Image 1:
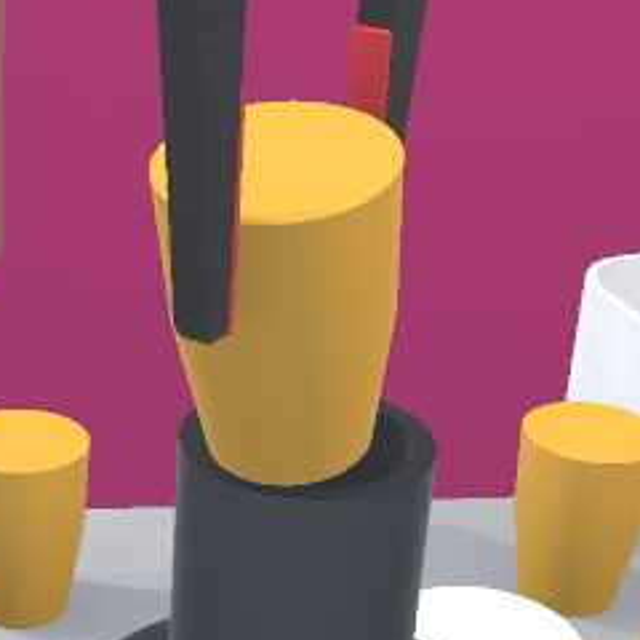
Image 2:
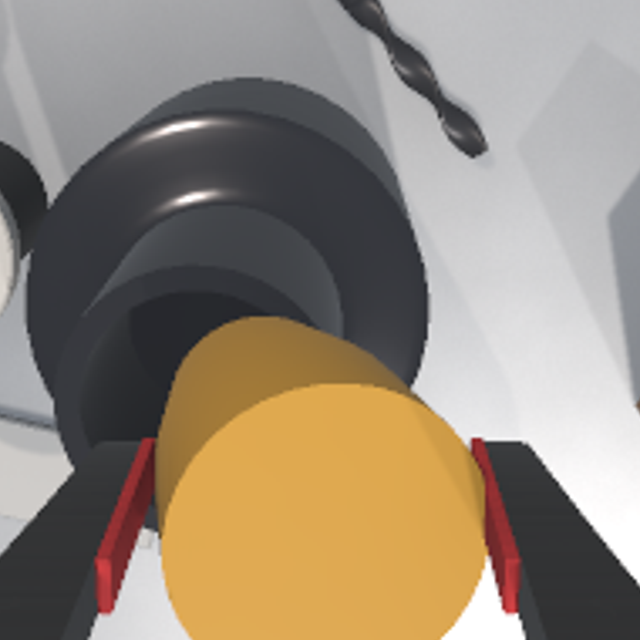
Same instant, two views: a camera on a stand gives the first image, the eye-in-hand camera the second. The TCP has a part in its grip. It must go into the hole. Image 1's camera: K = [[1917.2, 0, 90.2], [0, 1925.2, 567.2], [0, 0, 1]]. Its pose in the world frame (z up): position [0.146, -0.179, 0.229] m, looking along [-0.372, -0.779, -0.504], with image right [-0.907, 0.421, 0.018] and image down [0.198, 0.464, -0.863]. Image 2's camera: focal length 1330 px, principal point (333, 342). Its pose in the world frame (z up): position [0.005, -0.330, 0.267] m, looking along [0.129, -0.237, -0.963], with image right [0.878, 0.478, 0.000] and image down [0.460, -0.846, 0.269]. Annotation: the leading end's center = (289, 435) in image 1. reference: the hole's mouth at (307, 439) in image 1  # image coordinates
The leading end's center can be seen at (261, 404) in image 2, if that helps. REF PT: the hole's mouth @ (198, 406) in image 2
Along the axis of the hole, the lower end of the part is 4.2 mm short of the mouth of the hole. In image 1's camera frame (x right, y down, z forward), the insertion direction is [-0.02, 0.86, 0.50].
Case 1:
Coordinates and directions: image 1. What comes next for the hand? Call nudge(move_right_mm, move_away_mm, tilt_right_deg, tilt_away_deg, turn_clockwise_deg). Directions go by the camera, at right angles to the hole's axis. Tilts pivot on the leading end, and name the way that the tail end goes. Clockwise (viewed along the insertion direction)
nudge(2.5, 7.8, 6, 10, 0)

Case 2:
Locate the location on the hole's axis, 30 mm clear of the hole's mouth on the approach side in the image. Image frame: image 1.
(324, 234)

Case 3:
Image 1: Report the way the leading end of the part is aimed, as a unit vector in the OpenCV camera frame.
[0.11, 0.76, 0.64]

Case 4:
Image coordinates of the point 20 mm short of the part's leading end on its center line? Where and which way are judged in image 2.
(289, 462)

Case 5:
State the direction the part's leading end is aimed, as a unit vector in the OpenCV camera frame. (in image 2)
[-0.21, -0.27, 0.94]

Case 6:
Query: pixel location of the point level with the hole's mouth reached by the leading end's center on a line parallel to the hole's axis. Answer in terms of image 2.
(262, 393)

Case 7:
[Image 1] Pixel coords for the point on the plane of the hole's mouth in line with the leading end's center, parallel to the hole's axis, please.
(287, 463)

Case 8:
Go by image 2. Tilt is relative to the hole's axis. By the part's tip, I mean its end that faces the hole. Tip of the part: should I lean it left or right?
Right.

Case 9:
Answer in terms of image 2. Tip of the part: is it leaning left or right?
Left.
